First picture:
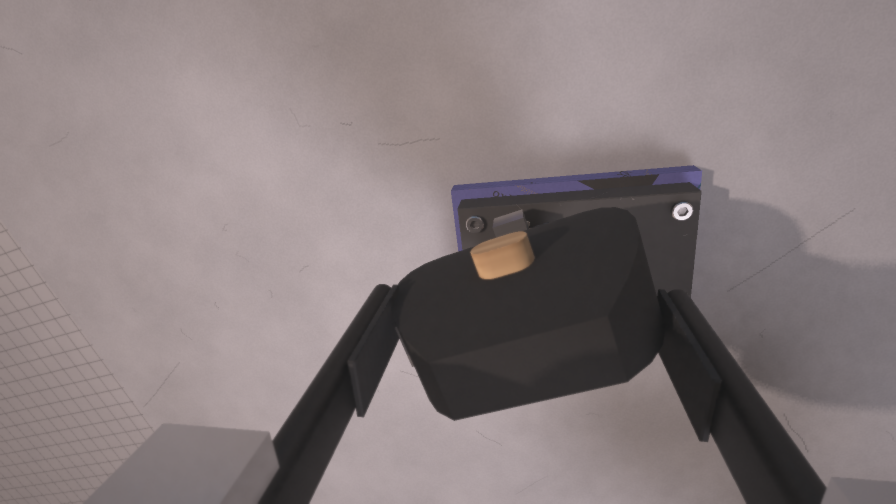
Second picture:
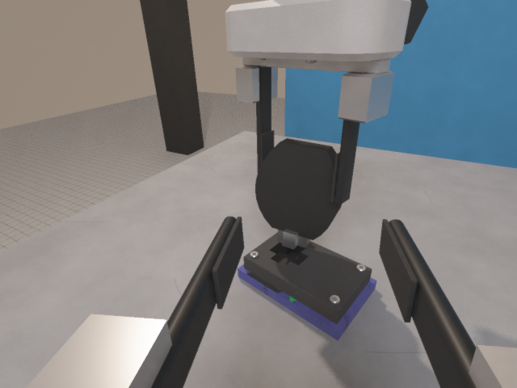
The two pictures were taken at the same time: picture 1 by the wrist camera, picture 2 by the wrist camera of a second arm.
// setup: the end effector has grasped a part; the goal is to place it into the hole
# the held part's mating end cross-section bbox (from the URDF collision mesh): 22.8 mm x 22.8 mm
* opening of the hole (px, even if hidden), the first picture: (529,266)
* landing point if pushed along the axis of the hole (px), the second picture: (293,244)
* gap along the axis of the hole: 4.1 mm
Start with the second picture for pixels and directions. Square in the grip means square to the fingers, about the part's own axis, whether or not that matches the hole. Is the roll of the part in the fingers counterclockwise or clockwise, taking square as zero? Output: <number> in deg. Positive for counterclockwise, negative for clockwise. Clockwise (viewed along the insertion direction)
18
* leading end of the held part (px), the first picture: (519,245)
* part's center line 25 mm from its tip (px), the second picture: (297,210)
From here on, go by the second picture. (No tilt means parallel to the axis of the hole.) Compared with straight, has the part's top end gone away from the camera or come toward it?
Away
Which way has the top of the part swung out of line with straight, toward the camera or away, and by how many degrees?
Away from the camera, 3°
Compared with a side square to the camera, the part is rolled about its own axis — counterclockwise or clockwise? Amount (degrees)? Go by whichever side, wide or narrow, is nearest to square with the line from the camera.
17° clockwise
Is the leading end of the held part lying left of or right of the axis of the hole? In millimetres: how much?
3.3 mm right
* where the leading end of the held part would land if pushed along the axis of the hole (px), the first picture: (519,240)
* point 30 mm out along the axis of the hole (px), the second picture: (289,218)
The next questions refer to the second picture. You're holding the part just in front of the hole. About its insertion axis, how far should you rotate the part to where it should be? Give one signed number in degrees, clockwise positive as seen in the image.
+14°
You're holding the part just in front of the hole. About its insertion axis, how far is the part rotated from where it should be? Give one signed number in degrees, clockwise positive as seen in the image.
-14°
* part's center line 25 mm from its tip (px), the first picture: (520,272)
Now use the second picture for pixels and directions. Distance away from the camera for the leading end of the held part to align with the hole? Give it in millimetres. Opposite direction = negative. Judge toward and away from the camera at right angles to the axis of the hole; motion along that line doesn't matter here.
-9.9
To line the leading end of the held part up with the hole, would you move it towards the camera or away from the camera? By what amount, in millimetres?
9.9 mm towards
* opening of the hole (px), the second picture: (288,253)
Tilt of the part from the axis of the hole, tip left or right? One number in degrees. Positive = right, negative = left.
-4
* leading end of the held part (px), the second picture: (293,240)
